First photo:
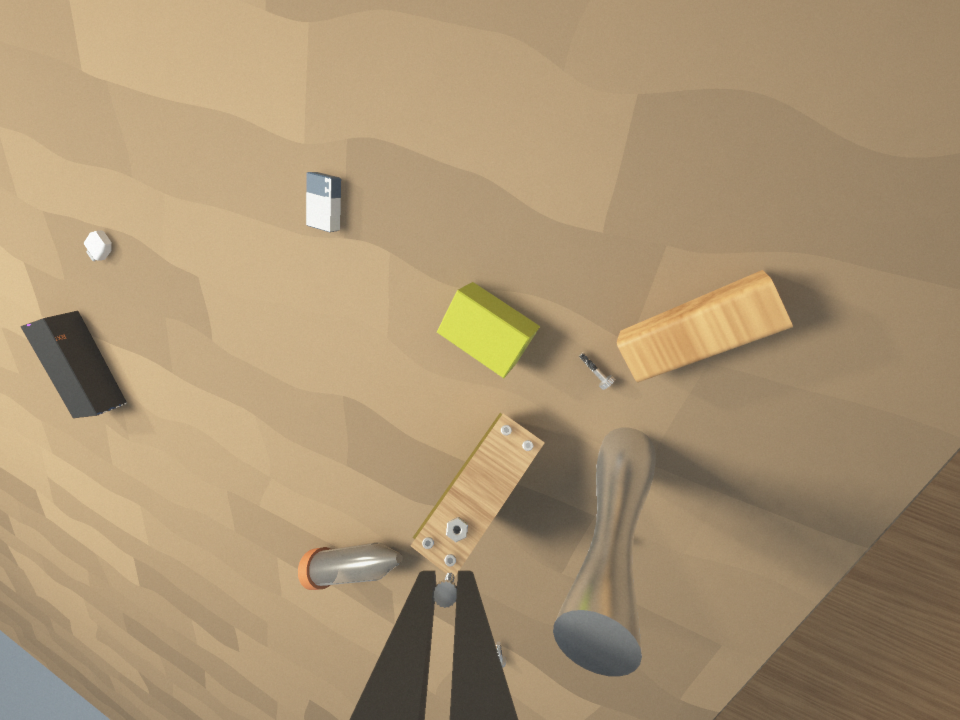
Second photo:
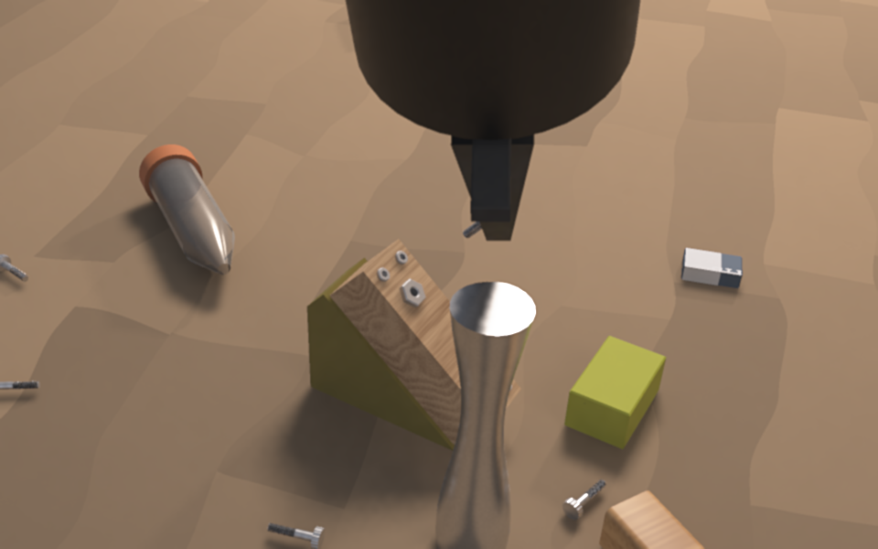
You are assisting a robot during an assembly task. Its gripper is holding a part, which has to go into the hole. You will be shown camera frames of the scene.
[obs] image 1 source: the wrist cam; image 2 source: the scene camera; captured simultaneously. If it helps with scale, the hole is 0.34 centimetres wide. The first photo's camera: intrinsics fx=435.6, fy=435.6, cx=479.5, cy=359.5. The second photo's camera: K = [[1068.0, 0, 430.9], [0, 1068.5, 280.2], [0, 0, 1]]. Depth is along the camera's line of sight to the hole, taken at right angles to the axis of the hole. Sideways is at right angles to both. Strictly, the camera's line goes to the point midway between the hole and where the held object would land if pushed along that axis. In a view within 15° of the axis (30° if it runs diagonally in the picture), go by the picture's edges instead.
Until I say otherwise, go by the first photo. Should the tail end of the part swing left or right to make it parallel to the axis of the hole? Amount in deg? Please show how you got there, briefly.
Tip at x=450, y=576
10 mm back along its center line: x=447, y=586
If it were straight, that would be at x=448, y=585
The difference has a component of 0.3 px left
At about 3.2 px/mm, that's 0.3 / 3.2 = 0.1 mm
Its tail end leans asin(0.1 / 10) = 1° that way, so its tip points right
Answer: right, 1 degree

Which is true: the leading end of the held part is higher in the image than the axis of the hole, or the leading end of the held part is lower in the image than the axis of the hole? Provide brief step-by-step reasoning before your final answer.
Tip at x=450, y=576, hole at x=456, y=530
Gap along the axis ≈ 40.1 mm
Pushed straight in, it lands at x=456, y=551
Its miss has a component of 21.2 px down in the image
Scale that way ≈ 2.5 px/mm
Offset = 21.2 / 2.5 = 8.5 mm
Answer: lower

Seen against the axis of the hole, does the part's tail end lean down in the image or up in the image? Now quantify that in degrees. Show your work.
Tip at x=450, y=576
10 mm back along its center line: x=447, y=586
If it were straight, that would be at x=448, y=585
The difference has a component of 0.6 px down in the image
At about 3.48 px/mm, that's 0.6 / 3.48 = 0.2 mm
Its tail end leans asin(0.2 / 10) = 1° that way, so its tip points up in the image
Answer: down, 1 degree
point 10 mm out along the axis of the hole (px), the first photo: x=455, y=534
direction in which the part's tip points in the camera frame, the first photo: [0.01, 0.20, 0.98]
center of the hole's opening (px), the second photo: x=414, y=291
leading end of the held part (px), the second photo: x=466, y=234
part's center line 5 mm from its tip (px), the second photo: x=475, y=227
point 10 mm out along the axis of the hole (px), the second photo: x=431, y=280
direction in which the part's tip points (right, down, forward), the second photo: [-0.58, 0.40, 0.71]
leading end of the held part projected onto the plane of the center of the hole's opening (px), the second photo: x=394, y=283

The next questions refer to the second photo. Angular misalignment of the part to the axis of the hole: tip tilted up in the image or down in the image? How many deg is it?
down, 1 degree

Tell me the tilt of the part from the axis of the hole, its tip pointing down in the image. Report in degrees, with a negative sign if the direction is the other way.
+1
